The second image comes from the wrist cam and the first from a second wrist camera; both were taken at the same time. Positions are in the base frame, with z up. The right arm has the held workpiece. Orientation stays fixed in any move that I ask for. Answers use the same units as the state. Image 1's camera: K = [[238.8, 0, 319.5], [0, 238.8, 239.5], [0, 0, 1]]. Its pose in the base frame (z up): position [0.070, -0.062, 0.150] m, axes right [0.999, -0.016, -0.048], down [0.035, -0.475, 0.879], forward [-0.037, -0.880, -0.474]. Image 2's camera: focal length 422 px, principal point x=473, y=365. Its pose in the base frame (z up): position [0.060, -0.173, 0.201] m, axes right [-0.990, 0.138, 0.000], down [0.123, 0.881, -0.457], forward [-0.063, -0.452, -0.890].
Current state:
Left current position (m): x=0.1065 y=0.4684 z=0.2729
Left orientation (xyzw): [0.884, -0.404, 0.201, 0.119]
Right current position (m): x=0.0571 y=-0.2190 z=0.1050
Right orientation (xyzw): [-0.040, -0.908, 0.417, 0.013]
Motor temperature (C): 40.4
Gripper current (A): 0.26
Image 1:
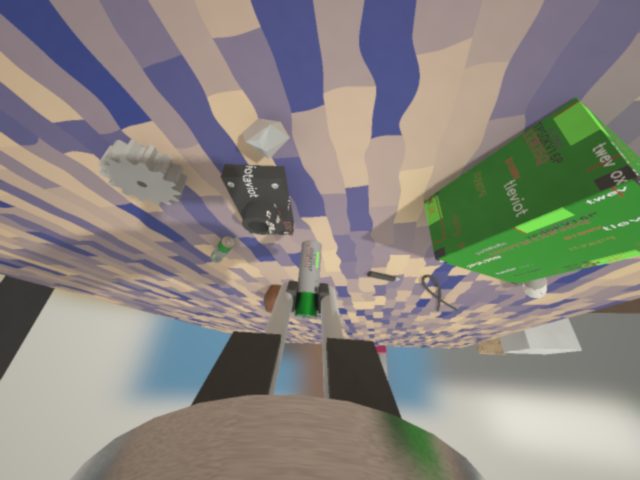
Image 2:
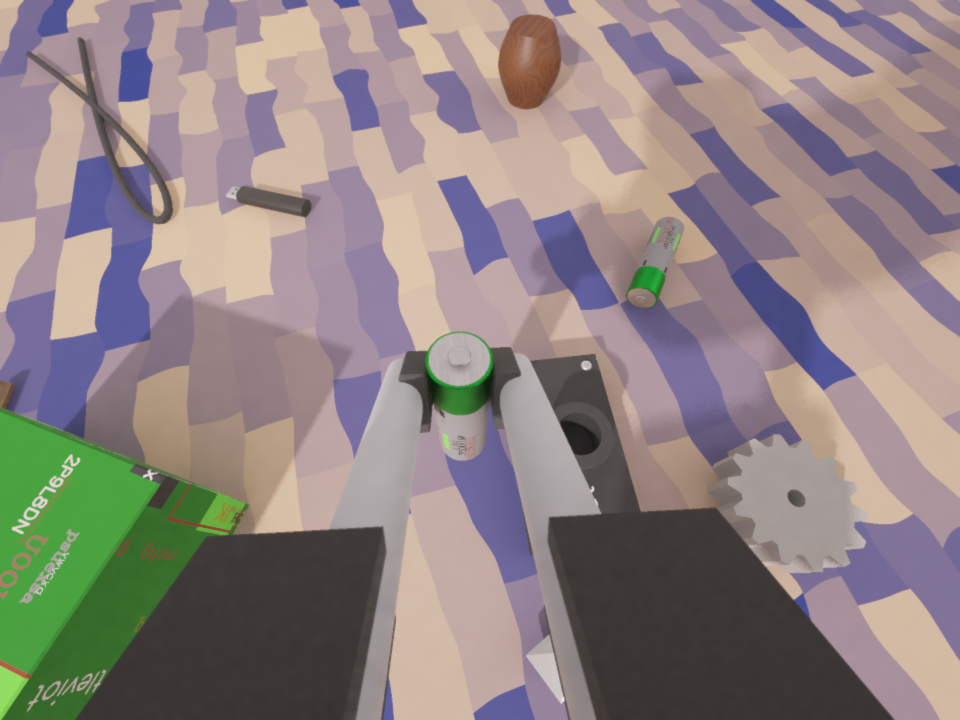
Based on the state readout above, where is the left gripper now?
x=0.1065 y=0.4684 z=0.2729
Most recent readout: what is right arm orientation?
[-0.040, -0.908, 0.417, 0.013]
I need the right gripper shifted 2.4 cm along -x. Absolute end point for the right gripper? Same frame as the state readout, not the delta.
x=0.0331 y=-0.2190 z=0.1050
